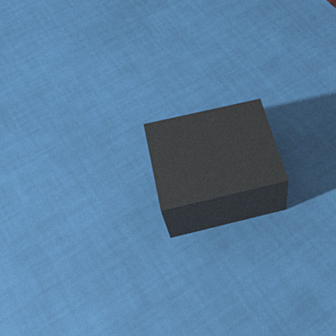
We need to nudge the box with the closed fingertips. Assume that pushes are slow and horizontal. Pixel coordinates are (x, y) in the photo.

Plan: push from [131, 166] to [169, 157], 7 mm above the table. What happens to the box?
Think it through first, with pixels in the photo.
In the photo, it goes mostly right.
The center of mass is at [215, 167]. Projected to the push's height, it's at [217, 178].
The push's line passes above the center of mass.
Pushing right, above the center of mass, turns it clockwise.
Answer: It slides, and turns clockwise by about 15° (seen from above).
